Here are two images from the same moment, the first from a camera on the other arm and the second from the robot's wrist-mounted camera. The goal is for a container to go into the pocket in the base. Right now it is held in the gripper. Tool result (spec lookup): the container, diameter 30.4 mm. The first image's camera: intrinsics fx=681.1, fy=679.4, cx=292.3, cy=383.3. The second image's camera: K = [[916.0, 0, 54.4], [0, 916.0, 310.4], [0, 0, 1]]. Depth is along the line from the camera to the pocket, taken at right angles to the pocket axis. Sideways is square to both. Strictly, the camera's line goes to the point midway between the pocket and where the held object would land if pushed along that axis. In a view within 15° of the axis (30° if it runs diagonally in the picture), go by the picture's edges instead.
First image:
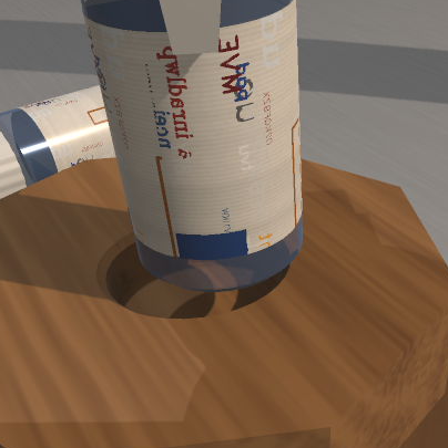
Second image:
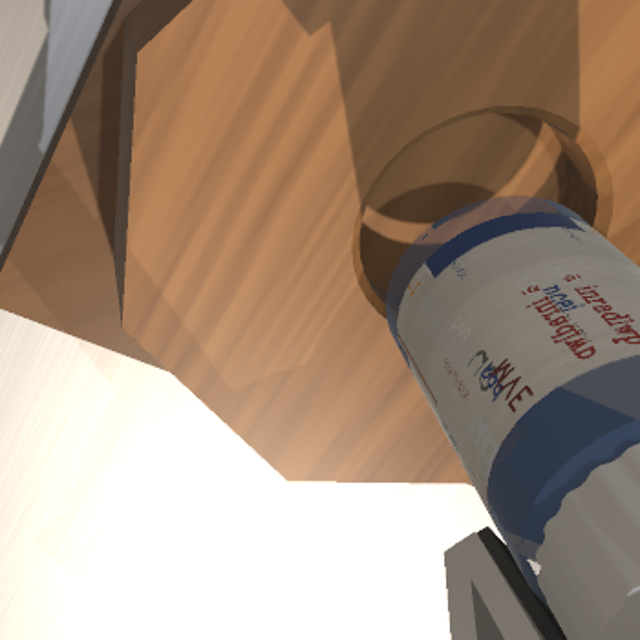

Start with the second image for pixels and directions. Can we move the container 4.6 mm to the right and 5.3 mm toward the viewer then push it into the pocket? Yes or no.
No. Tilt the container's rear end 2° to the right, pivoting on its leading end. Then make that move, and push it straight in.
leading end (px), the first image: (221, 249)
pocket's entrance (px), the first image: (194, 261)
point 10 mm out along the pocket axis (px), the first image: (187, 214)
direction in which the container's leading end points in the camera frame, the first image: [0.04, 0.72, 0.70]
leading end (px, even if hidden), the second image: (488, 286)
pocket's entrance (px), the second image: (480, 231)
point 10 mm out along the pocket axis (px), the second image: (510, 260)
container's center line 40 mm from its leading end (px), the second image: (624, 457)
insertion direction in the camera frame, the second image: [0.00, -0.48, 0.88]
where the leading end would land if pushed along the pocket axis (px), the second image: (475, 273)
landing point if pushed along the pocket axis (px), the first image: (224, 270)
